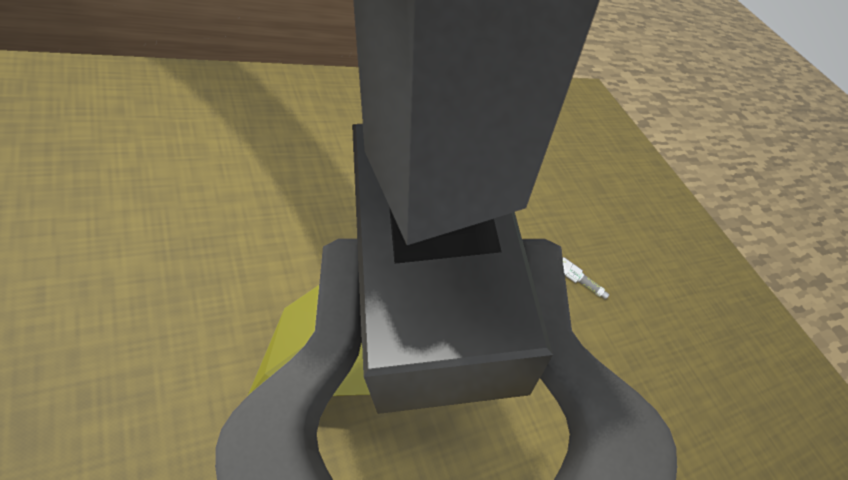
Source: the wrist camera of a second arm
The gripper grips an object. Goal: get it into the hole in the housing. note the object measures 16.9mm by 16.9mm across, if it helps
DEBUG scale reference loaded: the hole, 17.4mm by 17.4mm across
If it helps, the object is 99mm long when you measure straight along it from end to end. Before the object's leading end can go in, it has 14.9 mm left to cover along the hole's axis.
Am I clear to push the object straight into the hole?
No. Tilt the object's tail end 4° left, pivoting on its tip. Twist it 15° clockwise, as seen from its tail end. Shift the object 5.5 mm farther from the camera. Then slide it straight in.
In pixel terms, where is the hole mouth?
(441, 214)
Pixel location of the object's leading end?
(442, 183)
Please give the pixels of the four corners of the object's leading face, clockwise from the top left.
(373, 159), (468, 134), (515, 209), (411, 241)
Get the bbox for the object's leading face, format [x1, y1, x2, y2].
[373, 134, 515, 241]
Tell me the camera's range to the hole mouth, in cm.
8.5 cm
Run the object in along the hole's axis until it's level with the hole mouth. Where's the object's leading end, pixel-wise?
(441, 241)
